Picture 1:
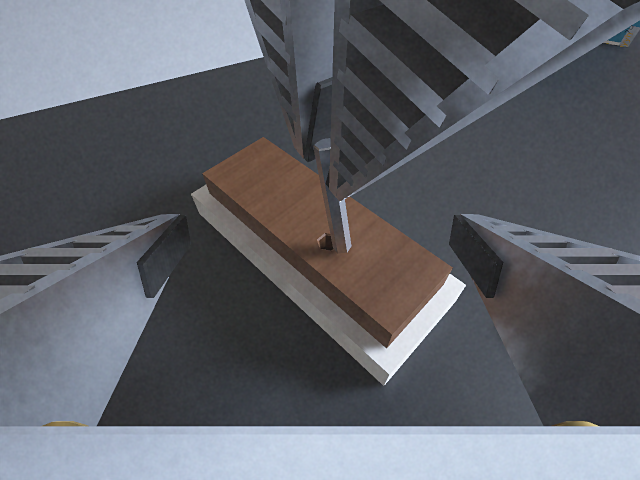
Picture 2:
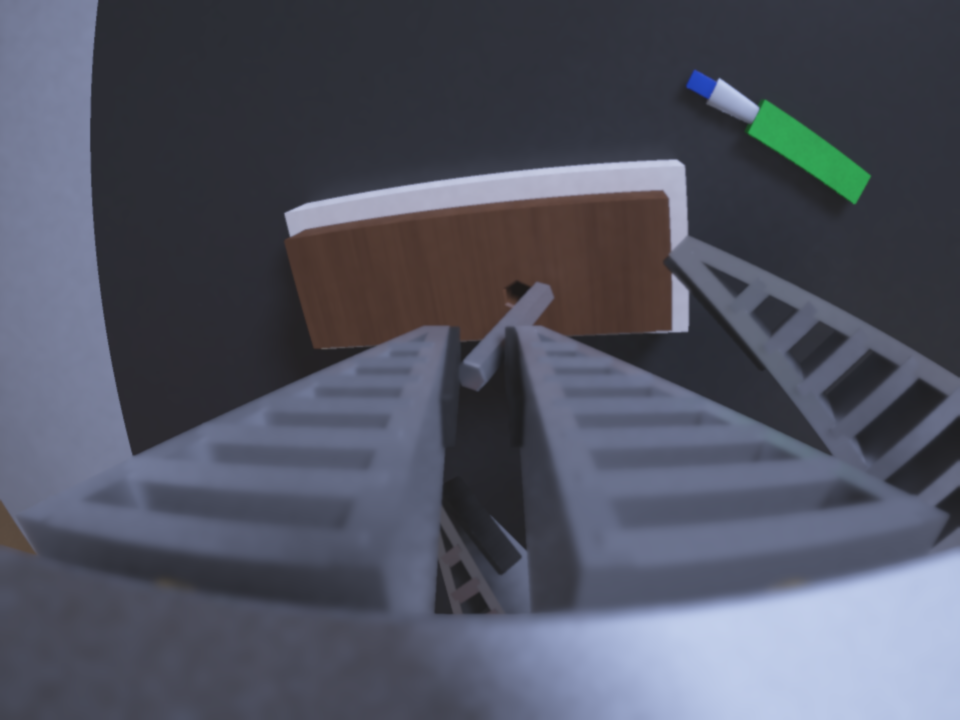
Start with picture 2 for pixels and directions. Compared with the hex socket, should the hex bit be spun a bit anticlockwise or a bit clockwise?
clockwise

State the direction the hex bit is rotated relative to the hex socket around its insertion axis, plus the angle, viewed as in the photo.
counterclockwise, 15°

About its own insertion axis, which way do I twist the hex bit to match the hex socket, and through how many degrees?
Clockwise, through 15 degrees.

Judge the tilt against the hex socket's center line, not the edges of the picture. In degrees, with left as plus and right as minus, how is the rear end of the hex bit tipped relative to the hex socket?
+11°

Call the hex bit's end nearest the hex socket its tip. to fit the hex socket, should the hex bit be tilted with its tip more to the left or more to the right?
left

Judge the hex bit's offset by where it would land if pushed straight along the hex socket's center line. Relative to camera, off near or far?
Near

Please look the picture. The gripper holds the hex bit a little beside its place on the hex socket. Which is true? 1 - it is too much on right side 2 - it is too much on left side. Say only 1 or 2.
1

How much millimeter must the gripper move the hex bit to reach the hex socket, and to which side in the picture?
4.9 mm to the left

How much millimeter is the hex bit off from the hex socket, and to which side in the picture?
4.9 mm to the right

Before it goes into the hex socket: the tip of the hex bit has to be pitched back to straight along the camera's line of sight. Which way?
Away from the lens
